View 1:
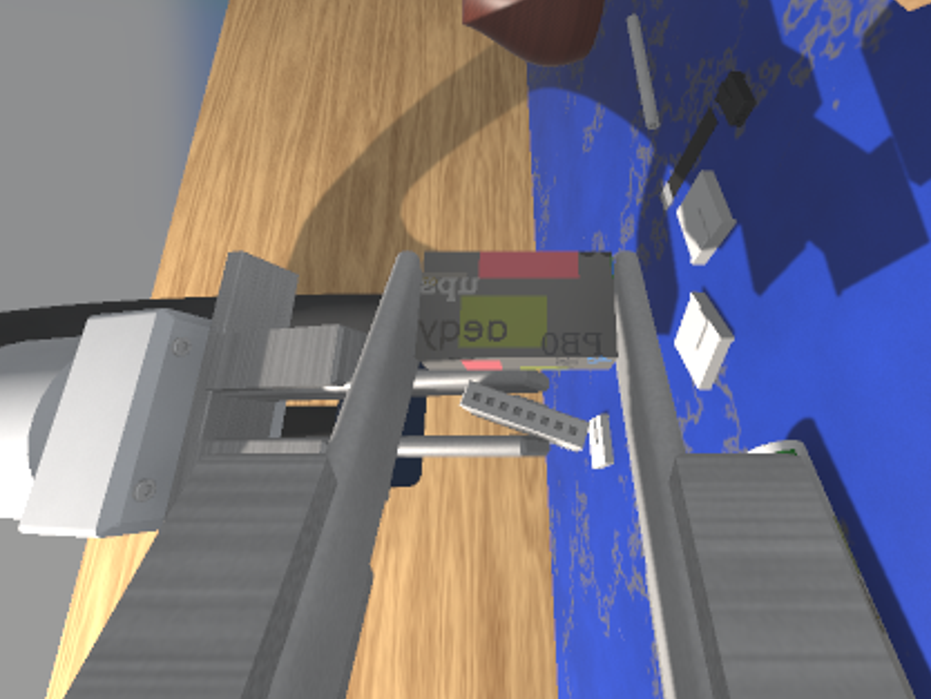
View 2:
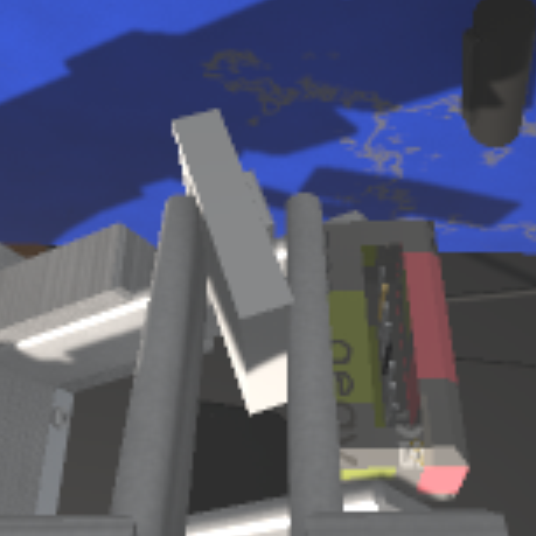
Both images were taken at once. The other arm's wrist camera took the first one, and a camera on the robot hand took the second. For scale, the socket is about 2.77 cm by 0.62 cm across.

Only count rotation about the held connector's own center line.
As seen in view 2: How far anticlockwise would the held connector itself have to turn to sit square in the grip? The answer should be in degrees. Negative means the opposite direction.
-19

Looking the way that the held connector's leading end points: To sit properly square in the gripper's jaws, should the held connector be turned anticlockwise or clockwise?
clockwise

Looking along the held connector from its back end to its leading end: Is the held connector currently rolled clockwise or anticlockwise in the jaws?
anticlockwise

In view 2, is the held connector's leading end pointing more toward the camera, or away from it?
away
